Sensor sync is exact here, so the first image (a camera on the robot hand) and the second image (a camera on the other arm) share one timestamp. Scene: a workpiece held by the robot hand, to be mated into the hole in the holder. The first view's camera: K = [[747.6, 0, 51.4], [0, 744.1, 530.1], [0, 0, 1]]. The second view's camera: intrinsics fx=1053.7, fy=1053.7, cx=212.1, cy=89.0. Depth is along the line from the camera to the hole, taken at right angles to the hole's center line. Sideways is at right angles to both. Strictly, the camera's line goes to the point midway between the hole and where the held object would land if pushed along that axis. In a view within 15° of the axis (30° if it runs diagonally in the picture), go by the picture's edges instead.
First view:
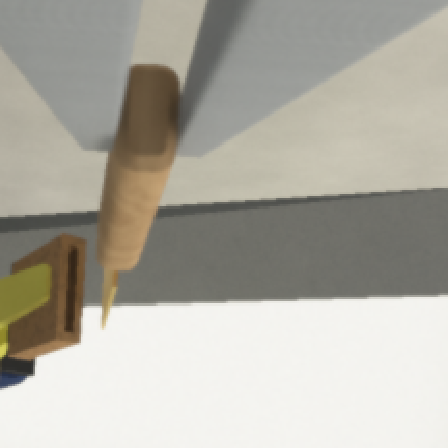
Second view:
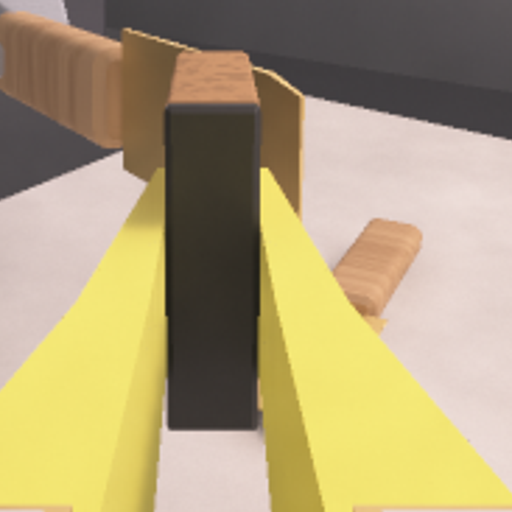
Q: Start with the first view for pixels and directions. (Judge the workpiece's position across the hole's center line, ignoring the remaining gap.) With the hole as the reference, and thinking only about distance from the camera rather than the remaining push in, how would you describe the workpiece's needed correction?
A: Closer to the camera
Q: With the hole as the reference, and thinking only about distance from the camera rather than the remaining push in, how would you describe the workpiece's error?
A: Further from the camera than the target
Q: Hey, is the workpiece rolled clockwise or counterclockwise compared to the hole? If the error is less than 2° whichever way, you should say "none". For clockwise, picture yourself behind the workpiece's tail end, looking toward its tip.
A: none
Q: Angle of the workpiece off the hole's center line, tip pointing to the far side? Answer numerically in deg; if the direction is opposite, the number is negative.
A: 26.4
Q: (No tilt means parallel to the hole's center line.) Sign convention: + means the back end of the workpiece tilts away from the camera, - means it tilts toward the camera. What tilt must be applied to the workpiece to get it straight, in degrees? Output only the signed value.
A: +26.4
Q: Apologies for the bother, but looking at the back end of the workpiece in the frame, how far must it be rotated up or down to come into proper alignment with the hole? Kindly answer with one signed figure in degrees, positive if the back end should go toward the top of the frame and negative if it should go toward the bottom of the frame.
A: -13.0°
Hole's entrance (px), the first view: [71, 289]
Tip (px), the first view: [103, 296]
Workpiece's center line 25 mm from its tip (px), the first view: [108, 273]
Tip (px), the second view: [301, 176]
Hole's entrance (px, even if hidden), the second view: [212, 178]
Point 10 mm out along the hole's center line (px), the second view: [212, 160]
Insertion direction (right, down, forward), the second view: [0.00, 0.18, -0.98]
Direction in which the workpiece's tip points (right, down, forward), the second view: [0.49, 0.17, -0.86]
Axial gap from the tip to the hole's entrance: 0.5 mm
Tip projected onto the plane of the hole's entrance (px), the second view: [301, 177]
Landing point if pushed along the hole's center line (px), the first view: [102, 296]
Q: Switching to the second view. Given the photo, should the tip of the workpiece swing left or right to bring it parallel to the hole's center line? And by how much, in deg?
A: 28.6° left
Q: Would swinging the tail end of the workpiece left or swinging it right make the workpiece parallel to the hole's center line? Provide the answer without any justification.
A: Right
